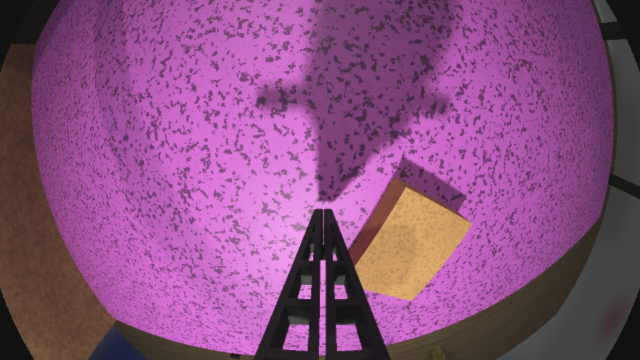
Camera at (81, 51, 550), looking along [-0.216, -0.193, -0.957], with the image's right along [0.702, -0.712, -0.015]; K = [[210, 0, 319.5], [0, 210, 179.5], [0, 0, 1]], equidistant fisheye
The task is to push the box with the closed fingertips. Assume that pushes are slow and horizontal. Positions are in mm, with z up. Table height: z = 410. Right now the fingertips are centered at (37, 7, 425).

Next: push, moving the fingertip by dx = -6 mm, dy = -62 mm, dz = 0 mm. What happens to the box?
It slides, and turns counterclockwise by about 25° (seen from above).

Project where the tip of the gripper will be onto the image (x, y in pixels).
(373, 268)

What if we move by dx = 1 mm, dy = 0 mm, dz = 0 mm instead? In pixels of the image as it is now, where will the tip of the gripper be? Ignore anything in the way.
(323, 214)
